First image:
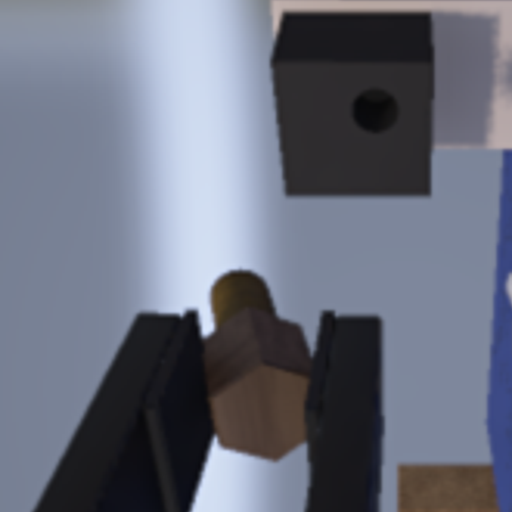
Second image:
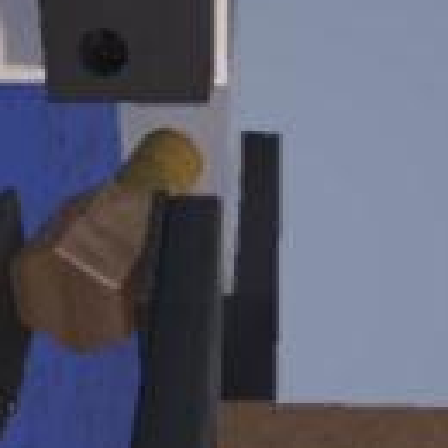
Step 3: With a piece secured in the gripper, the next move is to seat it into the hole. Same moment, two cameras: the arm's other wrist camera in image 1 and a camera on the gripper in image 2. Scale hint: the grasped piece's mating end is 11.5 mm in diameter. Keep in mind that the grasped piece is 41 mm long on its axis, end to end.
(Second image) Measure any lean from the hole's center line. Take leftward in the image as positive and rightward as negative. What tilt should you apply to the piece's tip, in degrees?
15°
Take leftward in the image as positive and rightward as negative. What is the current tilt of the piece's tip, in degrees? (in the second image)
-15°
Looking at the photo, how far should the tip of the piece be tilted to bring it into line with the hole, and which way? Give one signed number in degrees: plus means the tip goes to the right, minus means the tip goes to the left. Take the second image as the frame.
-15°
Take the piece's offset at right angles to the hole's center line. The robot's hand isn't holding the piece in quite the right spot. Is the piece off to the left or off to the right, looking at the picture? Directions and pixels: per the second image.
It's off to the right.
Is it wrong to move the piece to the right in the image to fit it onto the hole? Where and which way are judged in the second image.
Yes
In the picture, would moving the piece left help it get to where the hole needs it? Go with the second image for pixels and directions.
Yes
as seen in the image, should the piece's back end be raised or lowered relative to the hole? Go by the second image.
it should be raised.
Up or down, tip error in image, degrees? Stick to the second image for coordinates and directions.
Up 11°
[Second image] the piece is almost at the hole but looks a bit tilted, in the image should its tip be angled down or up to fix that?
its tip should be angled down.
